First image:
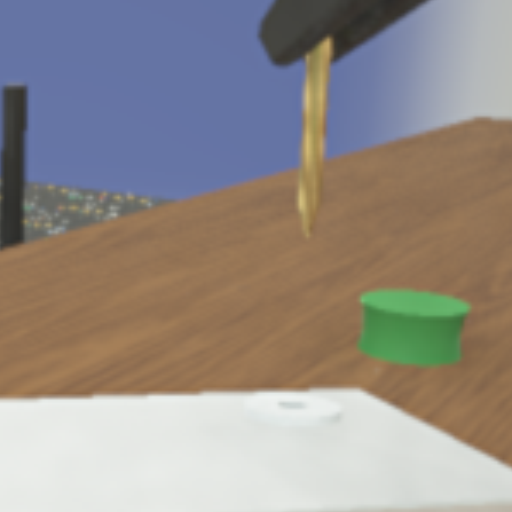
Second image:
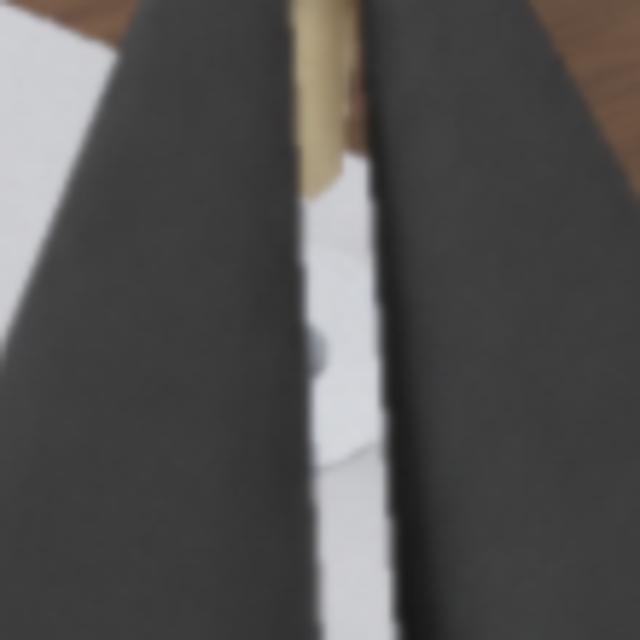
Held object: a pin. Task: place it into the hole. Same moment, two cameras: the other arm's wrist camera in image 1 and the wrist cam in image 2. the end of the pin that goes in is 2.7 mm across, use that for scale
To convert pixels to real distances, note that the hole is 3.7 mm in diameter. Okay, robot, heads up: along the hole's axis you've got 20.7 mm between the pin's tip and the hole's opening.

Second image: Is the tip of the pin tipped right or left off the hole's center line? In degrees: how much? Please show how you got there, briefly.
Tip at [311, 199]
20 mm back along its center line: [320, 9]
If it were straight, that would be at [320, 9]
The difference has a component of 0.0 px left
At about 24.72 px/mm, that's 0.0 / 24.72 = 0.0 mm
Its tail end leans asin(0.0 / 20) = 0° that way
Answer: 0°
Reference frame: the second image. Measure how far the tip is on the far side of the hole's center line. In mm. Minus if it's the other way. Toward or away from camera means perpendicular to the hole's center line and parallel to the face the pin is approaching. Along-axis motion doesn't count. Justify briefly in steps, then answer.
The second image: tip at [311, 199], hole at [293, 353]
The first image: tip at [307, 237], hole at [292, 405]
Let g be the gap along the axis, d the offset away from the second image's camera, and s the offset to the right in the second image
s ≈ 0.5 mm
In the second image it looks 6.9 mm out along the axis: 0.34 g + 0.94 d = 6.9
In the first image it looks 20.1 mm out along the axis: 0.97 g + 0.16 d + 0.17 s = 20.1
Solving: g = 20.7 mm, d = -0.1 mm
Answer: -0.1
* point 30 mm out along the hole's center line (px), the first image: [307, 158]
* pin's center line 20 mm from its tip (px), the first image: [318, 65]
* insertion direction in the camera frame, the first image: [-0.01, 0.98, 0.21]
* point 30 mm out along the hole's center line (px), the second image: [303, 111]
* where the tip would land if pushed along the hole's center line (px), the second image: [303, 357]
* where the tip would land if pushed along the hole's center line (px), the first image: [296, 404]
